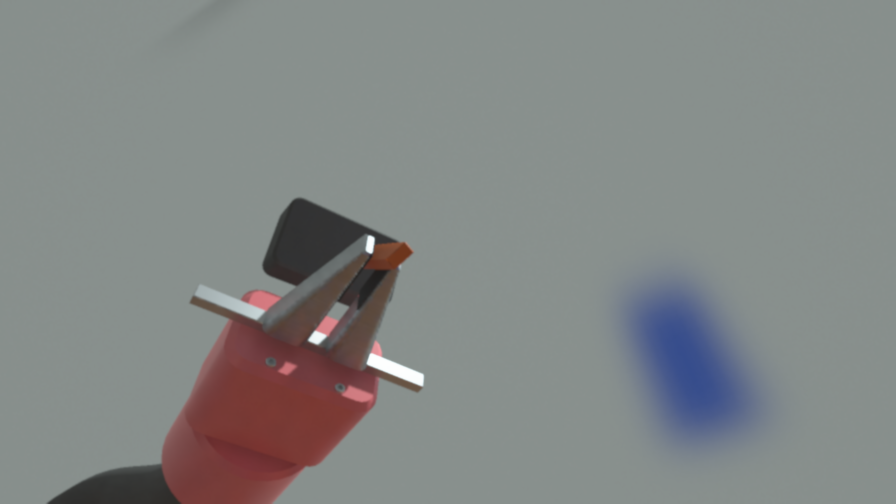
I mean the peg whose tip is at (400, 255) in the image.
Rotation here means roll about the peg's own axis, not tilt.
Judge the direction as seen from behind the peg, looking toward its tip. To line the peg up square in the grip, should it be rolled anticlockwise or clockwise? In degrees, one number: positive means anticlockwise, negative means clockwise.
-25
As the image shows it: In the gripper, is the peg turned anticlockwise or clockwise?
clockwise
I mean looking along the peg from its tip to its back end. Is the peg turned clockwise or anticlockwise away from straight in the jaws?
clockwise
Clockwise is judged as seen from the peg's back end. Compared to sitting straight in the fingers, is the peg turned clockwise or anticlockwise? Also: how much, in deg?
25° anticlockwise
